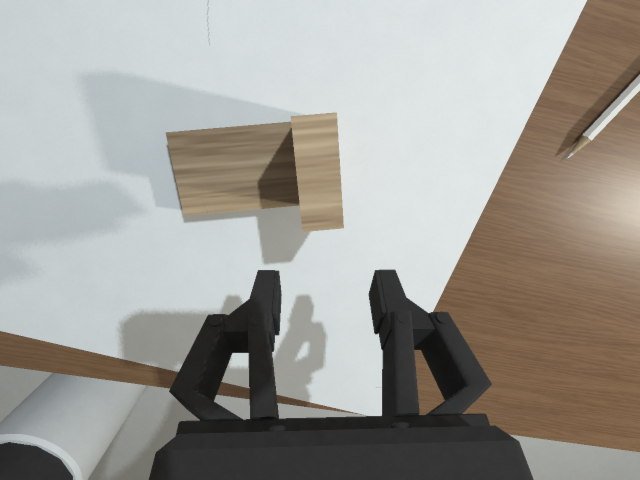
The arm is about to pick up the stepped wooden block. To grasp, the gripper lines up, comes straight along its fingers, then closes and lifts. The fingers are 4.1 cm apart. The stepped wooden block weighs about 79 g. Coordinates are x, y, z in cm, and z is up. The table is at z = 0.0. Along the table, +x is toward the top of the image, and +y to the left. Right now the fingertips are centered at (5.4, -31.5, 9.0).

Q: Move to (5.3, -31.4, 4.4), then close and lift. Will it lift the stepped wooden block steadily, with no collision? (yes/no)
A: no

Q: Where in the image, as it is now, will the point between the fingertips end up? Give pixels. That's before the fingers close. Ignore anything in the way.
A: (319, 249)

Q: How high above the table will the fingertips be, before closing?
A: 4.4 cm

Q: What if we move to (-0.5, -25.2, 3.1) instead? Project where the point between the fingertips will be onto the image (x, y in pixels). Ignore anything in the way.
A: (226, 325)

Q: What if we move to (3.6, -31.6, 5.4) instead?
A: (323, 284)

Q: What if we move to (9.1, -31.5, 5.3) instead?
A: (322, 187)

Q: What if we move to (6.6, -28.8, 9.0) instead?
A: (265, 259)
